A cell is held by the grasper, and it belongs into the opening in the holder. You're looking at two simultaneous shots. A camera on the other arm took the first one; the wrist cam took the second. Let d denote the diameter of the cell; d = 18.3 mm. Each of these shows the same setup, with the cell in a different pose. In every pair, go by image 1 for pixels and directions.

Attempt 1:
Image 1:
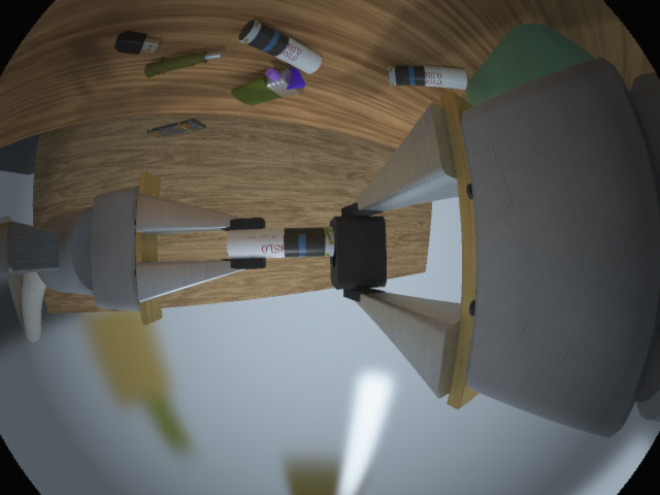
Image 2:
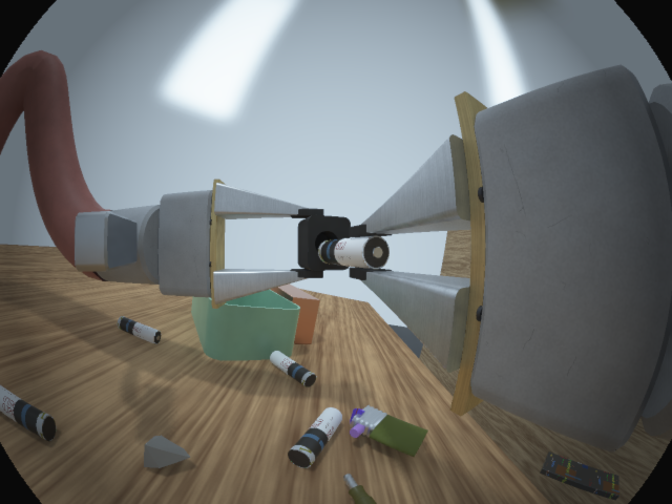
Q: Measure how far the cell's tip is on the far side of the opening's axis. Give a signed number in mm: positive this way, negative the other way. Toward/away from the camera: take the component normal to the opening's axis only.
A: 1.7

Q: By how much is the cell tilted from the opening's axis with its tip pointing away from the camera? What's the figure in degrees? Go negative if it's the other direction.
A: 0
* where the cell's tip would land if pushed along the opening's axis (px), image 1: (333, 241)
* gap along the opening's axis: 0.2 mm

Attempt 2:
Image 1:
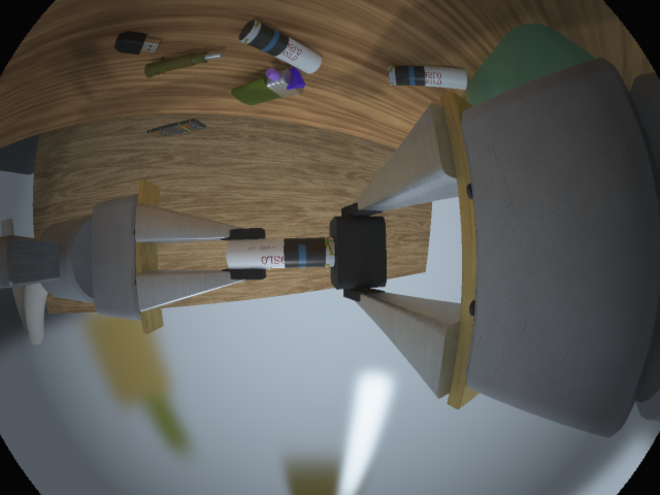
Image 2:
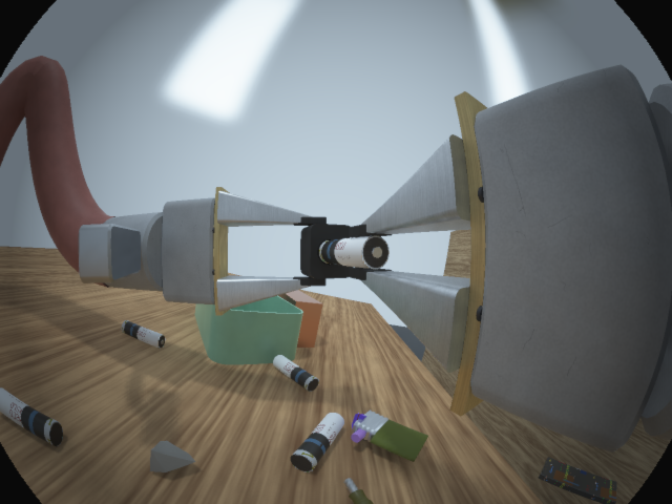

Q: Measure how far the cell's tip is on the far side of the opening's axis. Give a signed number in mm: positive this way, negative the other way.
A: 0.0

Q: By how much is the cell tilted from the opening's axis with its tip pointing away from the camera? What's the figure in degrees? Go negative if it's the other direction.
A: 0
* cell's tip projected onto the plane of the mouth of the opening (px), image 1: (333, 251)
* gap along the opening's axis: 0.2 mm

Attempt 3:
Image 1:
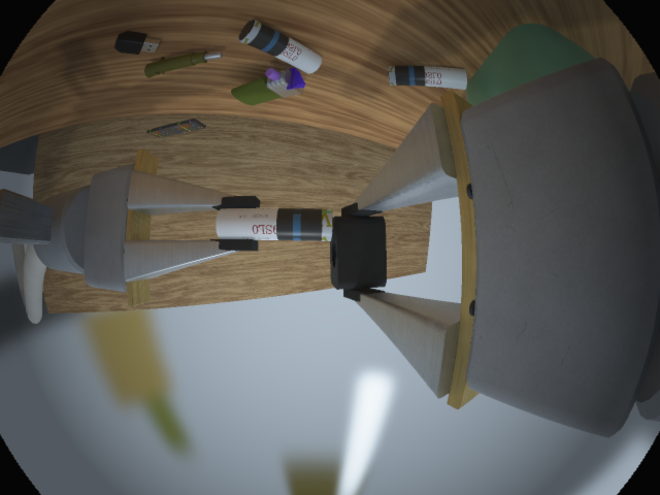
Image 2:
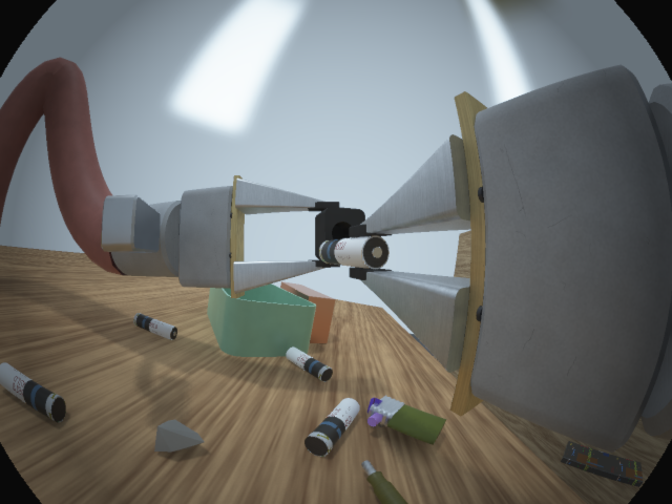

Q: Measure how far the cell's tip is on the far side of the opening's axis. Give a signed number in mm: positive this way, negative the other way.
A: -12.0

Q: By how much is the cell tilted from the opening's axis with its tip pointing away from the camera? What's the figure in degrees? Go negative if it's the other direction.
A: -2
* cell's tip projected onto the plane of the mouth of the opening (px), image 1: (335, 225)
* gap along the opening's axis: 2.5 mm
